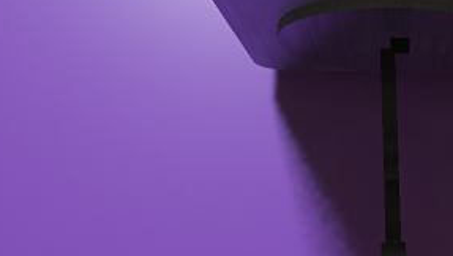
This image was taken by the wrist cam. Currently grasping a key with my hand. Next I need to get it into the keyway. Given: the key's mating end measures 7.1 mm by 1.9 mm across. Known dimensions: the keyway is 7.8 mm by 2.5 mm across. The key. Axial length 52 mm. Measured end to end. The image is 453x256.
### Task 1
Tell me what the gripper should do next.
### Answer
Tilt the key's tail end 2.6° left and 4.8° to the far side, pivoting on its tip. Shift the key 1.5 mm right and 3.0 mm to the far side. Then guide it straight in.
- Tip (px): (387, 50)
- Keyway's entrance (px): (399, 45)
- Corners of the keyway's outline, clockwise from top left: (389, 37), (409, 37), (409, 53), (390, 53)
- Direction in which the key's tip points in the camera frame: [-0.03, -0.99, 0.16]
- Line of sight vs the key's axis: 70.3°
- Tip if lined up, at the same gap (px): (399, 57)
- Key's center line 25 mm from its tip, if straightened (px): (384, 247)
